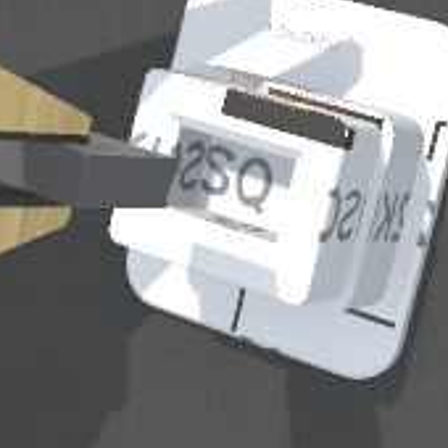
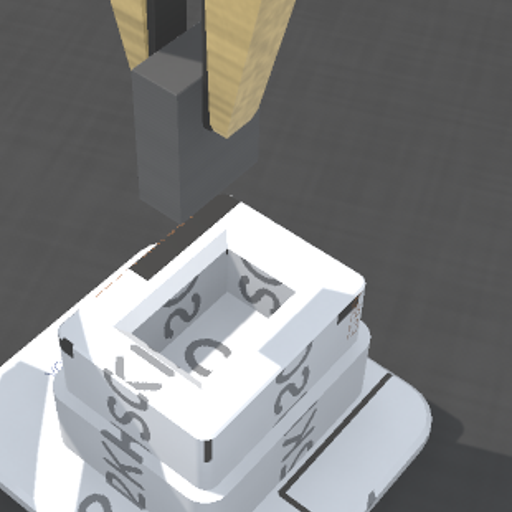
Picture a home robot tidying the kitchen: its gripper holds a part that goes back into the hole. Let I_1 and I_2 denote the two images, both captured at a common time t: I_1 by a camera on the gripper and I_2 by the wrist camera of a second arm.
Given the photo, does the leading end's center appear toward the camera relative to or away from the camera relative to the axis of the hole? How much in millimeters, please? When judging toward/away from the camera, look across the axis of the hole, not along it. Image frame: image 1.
Away, 0.8 mm
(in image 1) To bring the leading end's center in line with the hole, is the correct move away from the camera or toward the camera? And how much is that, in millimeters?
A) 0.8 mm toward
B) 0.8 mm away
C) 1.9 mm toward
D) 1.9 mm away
A
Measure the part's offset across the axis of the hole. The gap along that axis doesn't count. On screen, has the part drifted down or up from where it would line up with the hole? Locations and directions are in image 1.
Up
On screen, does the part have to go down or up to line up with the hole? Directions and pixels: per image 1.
Down
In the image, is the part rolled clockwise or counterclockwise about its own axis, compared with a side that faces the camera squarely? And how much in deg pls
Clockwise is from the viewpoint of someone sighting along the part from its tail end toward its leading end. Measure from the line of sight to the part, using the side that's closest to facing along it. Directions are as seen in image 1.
Clockwise, 13.5°
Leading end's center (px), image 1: x=127, y=168
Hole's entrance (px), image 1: x=221, y=183
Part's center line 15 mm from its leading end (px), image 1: x=65, y=166
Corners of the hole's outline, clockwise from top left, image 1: x=174, y=124, x=291, y=159, x=270, y=244, x=155, y=206
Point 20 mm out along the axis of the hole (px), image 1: x=152, y=182
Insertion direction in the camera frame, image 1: [0.37, 0.00, 0.93]
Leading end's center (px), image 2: x=199, y=180
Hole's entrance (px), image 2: x=215, y=304
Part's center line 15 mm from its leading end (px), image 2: x=198, y=92
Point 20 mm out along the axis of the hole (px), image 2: x=215, y=210
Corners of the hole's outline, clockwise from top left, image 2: x=130, y=325, x=227, y=240, x=296, y=284, x=201, y=375
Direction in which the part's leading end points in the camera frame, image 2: [-0.03, 0.68, 0.74]
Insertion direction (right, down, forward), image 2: [-0.03, 0.68, 0.74]
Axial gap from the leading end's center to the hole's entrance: 25.5 mm
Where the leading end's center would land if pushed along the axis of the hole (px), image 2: x=201, y=303
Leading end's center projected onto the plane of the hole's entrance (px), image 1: x=217, y=171
